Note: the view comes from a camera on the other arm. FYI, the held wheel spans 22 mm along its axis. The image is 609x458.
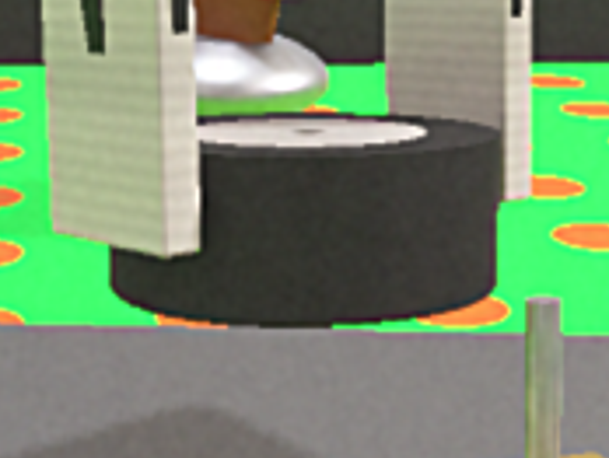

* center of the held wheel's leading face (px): (305, 286)
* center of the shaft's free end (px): (543, 299)
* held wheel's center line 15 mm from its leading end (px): (304, 180)
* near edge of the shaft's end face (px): (545, 303)
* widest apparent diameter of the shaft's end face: 37 px
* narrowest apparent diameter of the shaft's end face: 8 px
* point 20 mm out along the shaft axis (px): (545, 157)
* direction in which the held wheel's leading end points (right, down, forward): [0.00, 0.99, 0.17]
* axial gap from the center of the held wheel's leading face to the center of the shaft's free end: 0.20 cm
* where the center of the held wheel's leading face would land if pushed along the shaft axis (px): (305, 299)
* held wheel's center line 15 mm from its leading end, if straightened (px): (304, 180)
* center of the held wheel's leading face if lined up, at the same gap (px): (544, 285)
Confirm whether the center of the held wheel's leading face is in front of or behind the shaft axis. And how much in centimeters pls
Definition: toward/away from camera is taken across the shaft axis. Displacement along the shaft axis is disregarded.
Hard to tell from this view: probably between 0.70 cm in front and 0.30 cm behind. I'd look again from closer, or from another side.
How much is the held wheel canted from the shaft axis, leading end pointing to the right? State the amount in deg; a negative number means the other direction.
0
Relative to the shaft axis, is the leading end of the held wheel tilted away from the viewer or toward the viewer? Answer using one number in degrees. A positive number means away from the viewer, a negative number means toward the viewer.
0
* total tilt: 0 degrees
